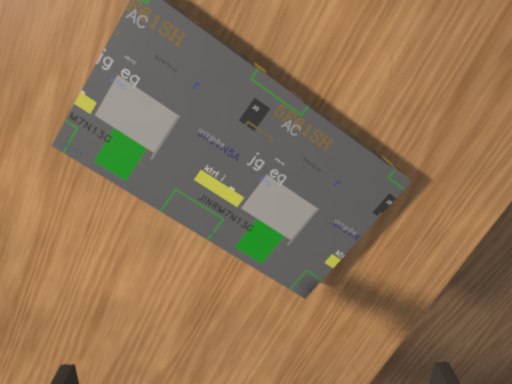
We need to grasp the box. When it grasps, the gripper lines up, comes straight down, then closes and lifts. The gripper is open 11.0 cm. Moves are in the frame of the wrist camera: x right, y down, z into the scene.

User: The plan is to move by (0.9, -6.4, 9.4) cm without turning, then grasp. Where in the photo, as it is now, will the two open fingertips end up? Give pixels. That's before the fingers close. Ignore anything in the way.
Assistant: (169, 186) and (373, 184)

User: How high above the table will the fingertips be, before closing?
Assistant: 1.3 cm

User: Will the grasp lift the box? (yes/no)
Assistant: no
